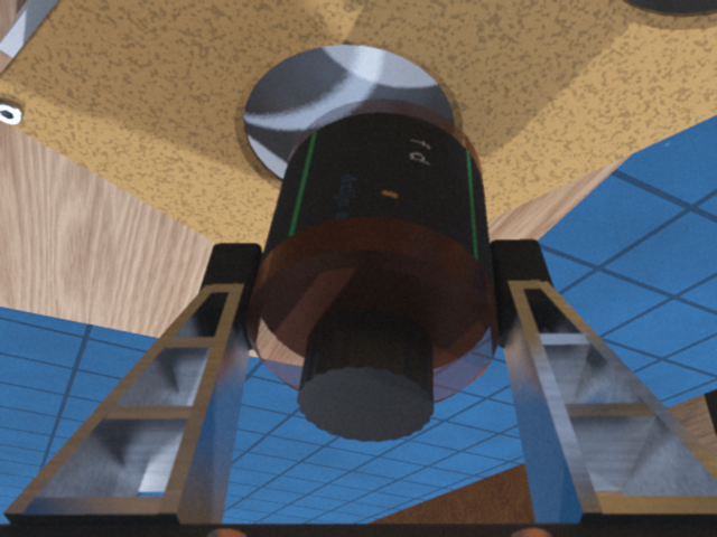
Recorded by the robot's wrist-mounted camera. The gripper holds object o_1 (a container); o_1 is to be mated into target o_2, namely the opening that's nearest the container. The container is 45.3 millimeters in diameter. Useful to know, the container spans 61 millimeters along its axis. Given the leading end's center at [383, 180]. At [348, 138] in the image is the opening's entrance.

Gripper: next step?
Swing the container's rear end 2.9 degrees to the right and 10.4 degrees further from the camera, pivoting on its leading end. Move the container 9 mm to the left and 4 mm nearer to the camera. Then slide it straight in.
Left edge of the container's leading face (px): [296, 175]
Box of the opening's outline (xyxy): [243, 49, 454, 205]
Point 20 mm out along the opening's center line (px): [345, 203]
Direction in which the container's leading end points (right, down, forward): [0.08, -0.71, 0.70]

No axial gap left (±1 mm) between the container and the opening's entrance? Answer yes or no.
No
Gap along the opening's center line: 9 mm
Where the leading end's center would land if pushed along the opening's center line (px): [384, 152]
